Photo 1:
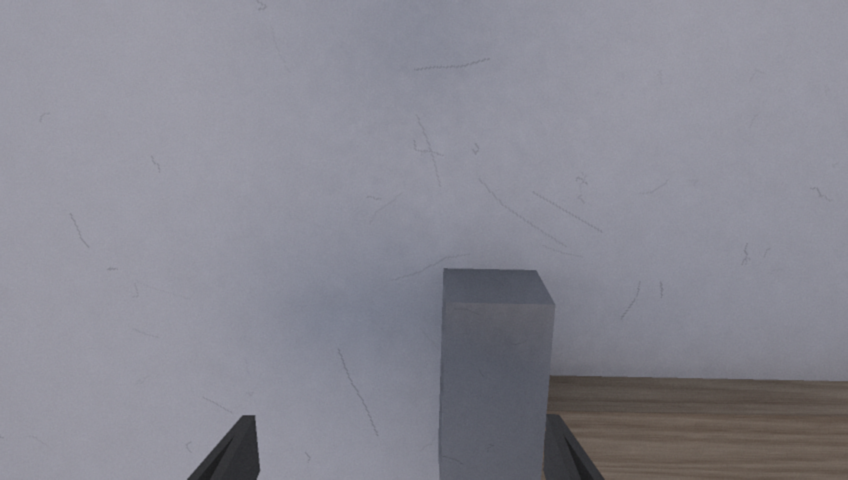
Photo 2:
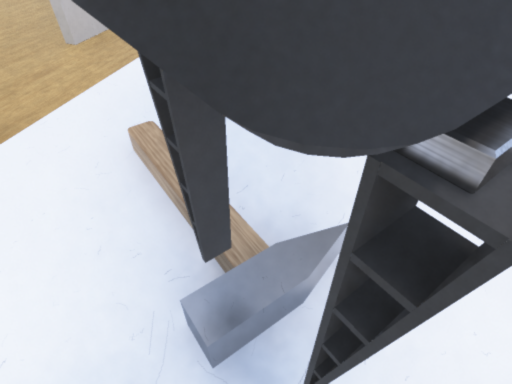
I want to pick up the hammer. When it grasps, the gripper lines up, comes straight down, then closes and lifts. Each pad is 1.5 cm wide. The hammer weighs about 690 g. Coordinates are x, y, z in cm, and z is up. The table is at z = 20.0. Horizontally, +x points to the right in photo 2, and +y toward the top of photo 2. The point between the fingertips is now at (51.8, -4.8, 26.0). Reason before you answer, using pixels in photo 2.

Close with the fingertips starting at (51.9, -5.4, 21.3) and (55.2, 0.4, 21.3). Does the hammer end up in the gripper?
Open fingertips: (261, 362) and (311, 265)
Their height above the table: 1.3 cm
Way in: a finger hits the hammer at (304, 242).
Answer: No
